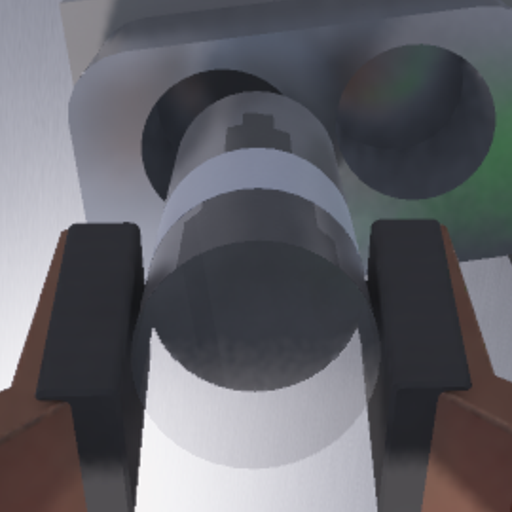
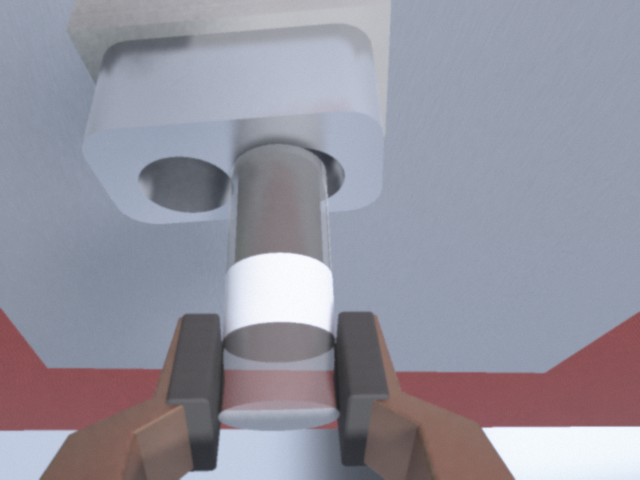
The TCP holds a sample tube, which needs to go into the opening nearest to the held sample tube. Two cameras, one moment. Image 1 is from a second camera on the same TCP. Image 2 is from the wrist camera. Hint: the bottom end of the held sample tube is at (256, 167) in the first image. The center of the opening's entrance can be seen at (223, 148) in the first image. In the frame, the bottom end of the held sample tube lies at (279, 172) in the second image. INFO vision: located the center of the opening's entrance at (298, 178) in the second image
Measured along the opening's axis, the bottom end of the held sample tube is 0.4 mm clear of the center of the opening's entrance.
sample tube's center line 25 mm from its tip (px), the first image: (256, 215)
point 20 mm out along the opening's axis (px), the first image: (219, 184)
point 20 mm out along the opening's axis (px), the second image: (299, 233)
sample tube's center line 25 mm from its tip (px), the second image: (279, 244)
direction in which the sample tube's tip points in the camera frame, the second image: [-0.04, -0.85, 0.52]
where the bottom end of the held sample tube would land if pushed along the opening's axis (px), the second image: (279, 171)
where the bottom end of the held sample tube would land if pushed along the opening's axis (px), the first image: (256, 166)
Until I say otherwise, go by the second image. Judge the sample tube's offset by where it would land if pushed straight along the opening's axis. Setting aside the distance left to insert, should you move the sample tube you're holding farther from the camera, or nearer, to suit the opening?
Farther
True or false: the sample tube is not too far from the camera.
True
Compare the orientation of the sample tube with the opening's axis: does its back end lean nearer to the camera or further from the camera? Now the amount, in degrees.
0°
